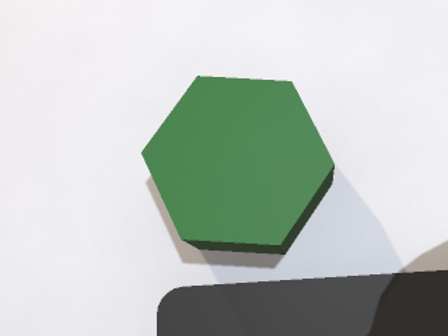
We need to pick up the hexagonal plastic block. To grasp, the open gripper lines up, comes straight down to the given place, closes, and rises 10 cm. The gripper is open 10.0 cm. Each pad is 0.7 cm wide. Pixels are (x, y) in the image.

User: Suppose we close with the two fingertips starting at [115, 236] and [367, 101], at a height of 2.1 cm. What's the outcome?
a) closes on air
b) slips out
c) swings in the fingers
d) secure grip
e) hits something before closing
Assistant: d
